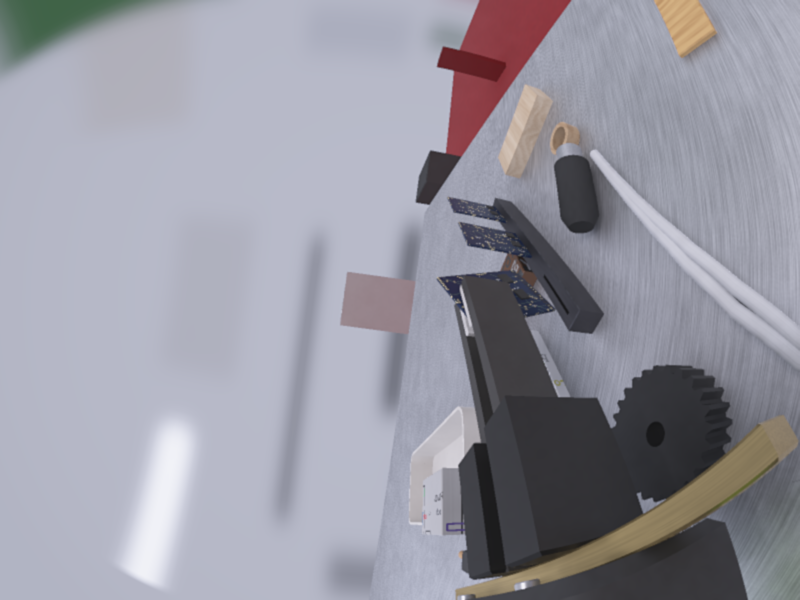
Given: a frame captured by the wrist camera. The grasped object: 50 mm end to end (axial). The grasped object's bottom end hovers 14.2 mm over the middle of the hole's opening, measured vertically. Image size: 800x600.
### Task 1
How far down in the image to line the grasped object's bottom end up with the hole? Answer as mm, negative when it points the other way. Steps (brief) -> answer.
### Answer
Leading end at (533, 289), hole at (555, 293)
Gap along the axis ≈ 14.2 mm
Pushed straight in, it lands at (555, 293)
Its miss has a component of 0.1 px up in the image
Scale that way ≈ 1.84 px/mm
Offset = 0.1 / 1.84 = 0.1 mm
Answer: 0.1

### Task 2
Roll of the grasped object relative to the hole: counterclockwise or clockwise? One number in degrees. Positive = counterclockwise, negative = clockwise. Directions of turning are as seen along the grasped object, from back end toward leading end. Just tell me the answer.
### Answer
0

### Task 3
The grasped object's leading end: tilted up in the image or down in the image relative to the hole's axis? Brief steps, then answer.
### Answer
Leading end at (533, 289)
50 mm back along its center line: (454, 300)
If it were straight, that would be at (443, 274)
The difference has a component of 22.9 px down in the image
At about 2.15 px/mm, that's 22.9 / 2.15 = 10.7 mm
Its back end leans asin(10.7 / 50) = 12° that way, so its leading end points up in the image
Answer: Up

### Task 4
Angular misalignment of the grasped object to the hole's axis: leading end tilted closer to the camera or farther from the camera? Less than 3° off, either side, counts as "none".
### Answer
Farther

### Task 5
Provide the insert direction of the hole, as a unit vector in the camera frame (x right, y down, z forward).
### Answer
[0.99, 0.13, 0.10]

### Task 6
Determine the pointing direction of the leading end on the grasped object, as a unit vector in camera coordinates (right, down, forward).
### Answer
[0.92, -0.12, 0.37]

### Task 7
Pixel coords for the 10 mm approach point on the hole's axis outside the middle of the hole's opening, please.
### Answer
(540, 290)

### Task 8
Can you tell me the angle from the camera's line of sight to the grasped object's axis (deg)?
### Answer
45
